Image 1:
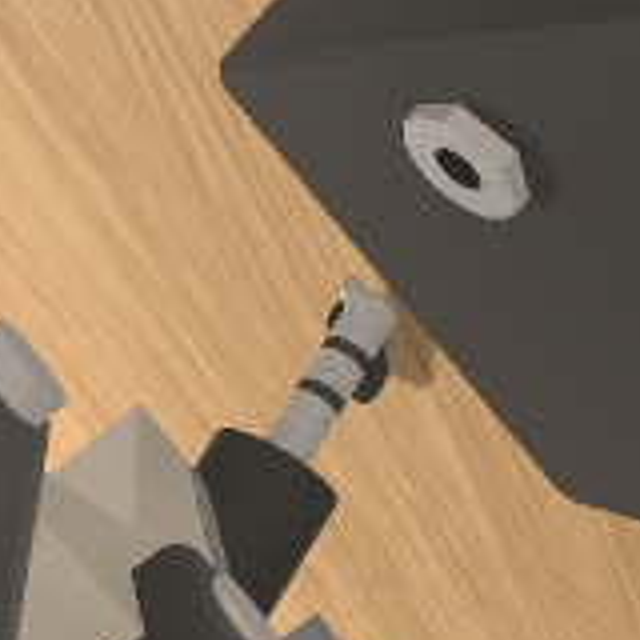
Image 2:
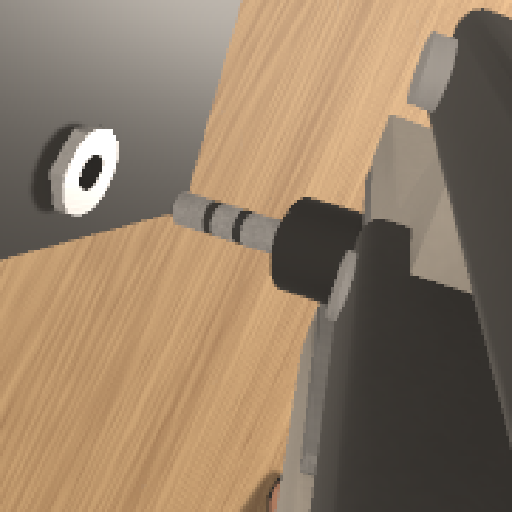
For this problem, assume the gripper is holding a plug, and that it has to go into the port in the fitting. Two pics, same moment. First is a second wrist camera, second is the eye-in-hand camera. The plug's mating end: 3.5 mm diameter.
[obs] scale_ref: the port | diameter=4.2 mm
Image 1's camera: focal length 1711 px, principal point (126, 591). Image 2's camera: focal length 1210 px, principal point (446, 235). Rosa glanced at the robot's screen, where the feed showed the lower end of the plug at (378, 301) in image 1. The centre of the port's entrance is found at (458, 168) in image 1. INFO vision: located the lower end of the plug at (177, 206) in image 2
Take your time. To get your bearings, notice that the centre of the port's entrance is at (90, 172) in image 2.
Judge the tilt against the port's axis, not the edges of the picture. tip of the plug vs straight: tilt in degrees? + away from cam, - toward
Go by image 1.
+4°

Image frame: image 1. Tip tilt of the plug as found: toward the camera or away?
As found, the tip is tilted 4° away from the camera.

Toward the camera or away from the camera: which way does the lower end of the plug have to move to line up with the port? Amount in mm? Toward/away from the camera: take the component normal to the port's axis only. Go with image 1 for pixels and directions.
away, 2 mm

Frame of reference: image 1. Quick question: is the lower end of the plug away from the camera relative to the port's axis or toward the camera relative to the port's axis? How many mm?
toward, 2 mm

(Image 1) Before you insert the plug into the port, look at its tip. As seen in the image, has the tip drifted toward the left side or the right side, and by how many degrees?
The left side, 9 degrees

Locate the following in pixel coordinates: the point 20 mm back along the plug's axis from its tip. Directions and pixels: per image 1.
(231, 542)

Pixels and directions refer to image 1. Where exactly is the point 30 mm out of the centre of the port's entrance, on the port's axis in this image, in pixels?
(186, 485)

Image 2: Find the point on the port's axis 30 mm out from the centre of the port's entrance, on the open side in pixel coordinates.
(344, 272)

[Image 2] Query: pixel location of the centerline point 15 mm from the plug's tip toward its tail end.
(304, 246)

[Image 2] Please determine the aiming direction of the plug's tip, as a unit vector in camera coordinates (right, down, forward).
[-0.90, -0.27, 0.34]

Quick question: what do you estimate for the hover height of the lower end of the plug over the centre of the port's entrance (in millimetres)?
12 mm

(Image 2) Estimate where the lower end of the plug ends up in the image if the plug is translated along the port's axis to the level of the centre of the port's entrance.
(79, 167)

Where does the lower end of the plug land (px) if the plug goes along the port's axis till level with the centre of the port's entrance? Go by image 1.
(484, 177)

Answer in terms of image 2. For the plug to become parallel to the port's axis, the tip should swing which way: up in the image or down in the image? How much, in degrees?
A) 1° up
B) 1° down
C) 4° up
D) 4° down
C
